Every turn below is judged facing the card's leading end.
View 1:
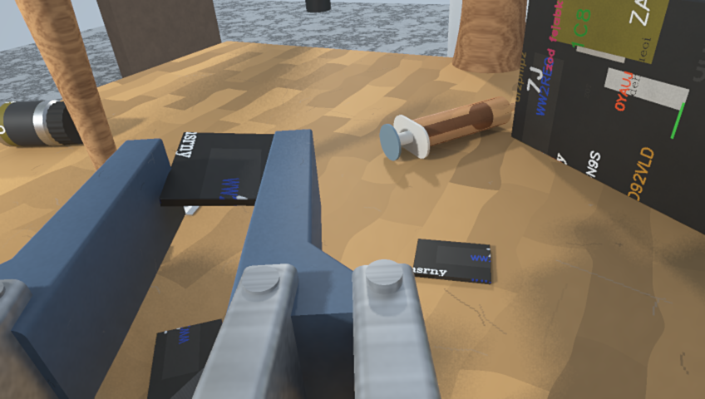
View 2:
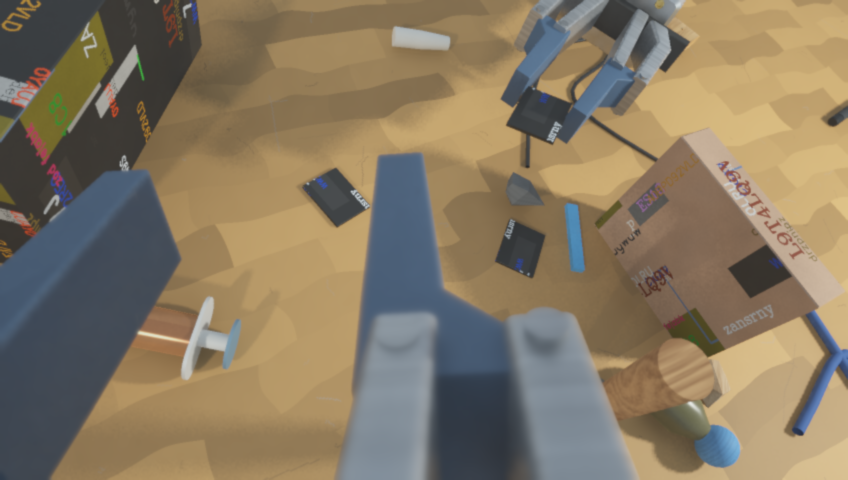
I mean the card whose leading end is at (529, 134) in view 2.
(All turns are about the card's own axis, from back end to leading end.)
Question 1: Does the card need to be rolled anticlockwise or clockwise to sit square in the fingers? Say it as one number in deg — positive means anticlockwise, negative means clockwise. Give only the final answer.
-9
